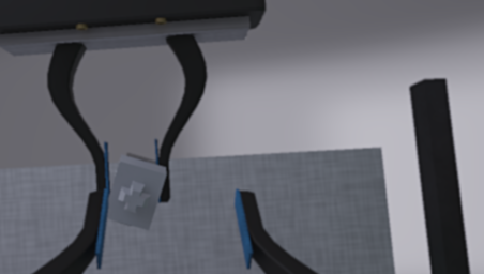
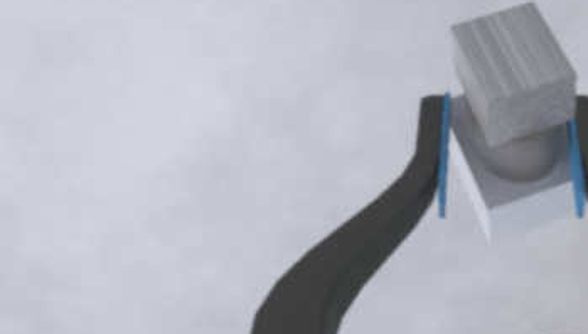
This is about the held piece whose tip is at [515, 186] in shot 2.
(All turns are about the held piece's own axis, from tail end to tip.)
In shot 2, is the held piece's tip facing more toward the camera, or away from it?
away

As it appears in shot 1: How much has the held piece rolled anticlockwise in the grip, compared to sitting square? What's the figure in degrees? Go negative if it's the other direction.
-21
